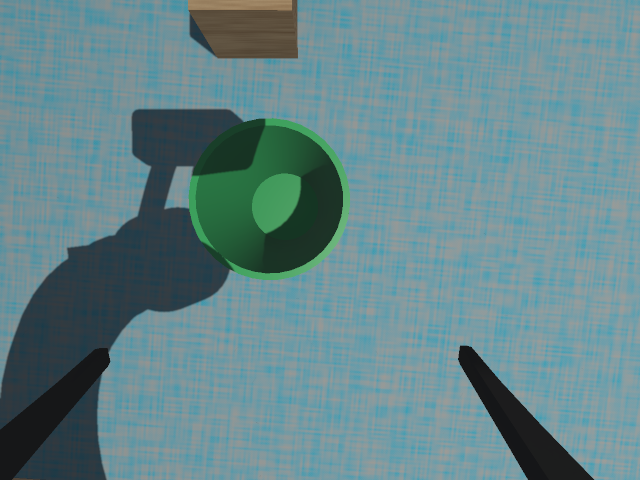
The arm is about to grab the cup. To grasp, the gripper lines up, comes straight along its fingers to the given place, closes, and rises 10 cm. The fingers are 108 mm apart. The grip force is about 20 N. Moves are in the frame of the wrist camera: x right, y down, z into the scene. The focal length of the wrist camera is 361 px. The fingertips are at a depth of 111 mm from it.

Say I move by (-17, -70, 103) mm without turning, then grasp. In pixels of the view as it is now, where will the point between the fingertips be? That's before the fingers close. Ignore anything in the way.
(273, 181)

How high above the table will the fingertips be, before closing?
60 mm

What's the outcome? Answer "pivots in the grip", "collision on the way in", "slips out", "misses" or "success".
success

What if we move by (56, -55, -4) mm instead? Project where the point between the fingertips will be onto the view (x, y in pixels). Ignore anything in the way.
(470, 174)

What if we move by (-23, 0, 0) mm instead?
(210, 353)

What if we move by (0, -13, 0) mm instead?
(284, 312)

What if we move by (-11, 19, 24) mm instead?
(262, 382)

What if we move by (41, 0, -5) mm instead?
(423, 359)

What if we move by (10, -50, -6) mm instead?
(315, 188)

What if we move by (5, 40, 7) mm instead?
(303, 468)

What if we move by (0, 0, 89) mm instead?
(300, 303)
